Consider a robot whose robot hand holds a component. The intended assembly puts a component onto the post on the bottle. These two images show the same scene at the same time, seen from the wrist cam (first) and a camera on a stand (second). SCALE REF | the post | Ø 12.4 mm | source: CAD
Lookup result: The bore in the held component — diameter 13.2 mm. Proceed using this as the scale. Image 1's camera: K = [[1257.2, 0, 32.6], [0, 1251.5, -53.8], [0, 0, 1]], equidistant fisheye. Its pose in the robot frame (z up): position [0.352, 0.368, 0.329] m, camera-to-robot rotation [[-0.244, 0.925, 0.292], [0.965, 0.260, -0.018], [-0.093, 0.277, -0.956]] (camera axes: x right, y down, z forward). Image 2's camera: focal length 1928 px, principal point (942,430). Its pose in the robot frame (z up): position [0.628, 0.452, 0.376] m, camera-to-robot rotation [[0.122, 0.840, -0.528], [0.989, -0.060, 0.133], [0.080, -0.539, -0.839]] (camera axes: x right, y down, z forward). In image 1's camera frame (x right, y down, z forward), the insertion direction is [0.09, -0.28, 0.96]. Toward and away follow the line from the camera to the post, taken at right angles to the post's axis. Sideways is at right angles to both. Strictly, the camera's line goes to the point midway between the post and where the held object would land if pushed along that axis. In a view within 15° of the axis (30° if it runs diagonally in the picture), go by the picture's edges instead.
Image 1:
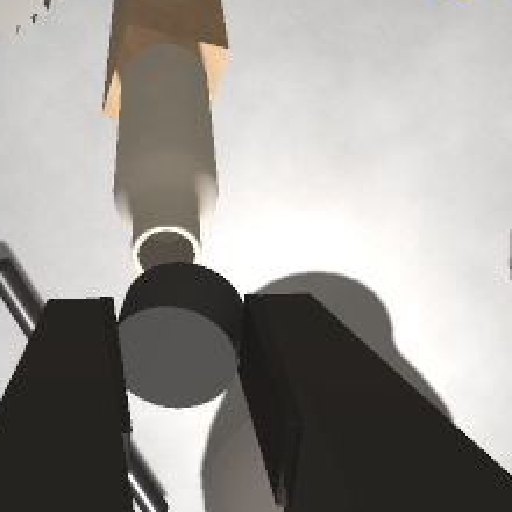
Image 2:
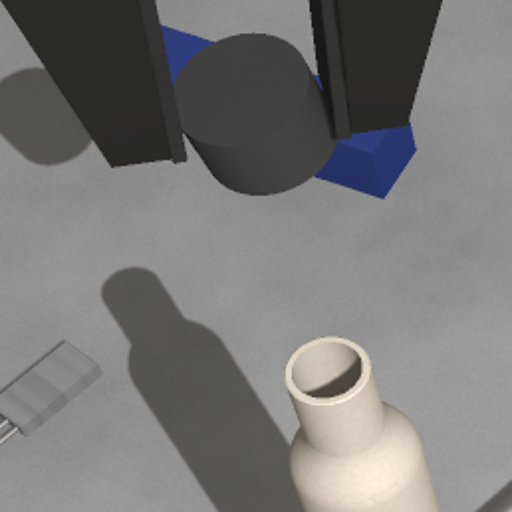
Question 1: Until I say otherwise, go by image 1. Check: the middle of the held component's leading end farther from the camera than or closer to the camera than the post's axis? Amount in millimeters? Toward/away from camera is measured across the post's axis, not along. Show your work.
Image 1: leading end at (184,311), post at (166,255)
Image 2: leading end at (272,141), post at (327,369)
Let g be the gap along the axis, d the offset away from image 1's camera, and s the offset to the right in image 1
s ≈ 2.8 mm
In image 1 it looks 8.4 mm out along the axis: 0.5 g + 0.86 d - 0.01 s = 8.4
In image 2 it looks 31.3 mm out along the axis: 0.59 g - 0.81 d + 0.01 s = 31.3
Solving: g = 37.0 mm, d = -11.7 mm
Answer: closer, 11.7 mm
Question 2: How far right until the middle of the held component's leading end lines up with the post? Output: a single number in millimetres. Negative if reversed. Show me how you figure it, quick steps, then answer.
Leading end at (184,311), post at (166,255)
Gap along the axis ≈ 36.9 mm
Pushed straight on, it lands at (181,196)
Its miss has a component of 16.0 px right
Scale that way ≈ 5.75 px/mm
Offset = 16.0 / 5.75 = 2.8 mm
Answer: -2.8
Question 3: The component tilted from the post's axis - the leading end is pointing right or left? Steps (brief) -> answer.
Leading end at (184,311)
10 mm back along its center line: (173,352)
If it were straight, that would be at (185,350)
The difference has a component of 11.6 px left
At about 7.2 px/mm, that's 11.6 / 7.2 = 1.6 mm
Its back end leans asin(1.6 / 10) = 9° that way, so its leading end points right
Answer: right
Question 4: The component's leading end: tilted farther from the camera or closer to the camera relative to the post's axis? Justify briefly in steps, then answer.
Leading end at (184,311)
10 mm back along its center line: (173,352)
If it were straight, that would be at (185,350)
The difference has a component of 2.4 px farther from the camera
At about 5.81 px/mm, that's 2.4 / 5.81 = 0.4 mm
Its back end leans asin(0.4 / 10) = 2° that way, so its leading end points closer to the camera
Answer: closer
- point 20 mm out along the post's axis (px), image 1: (166,316)
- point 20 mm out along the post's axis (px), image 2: (299,288)
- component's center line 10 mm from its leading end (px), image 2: (244,96)
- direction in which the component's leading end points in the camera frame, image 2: [0.05, 0.45, 0.89]
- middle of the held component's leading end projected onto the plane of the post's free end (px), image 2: (324,304)
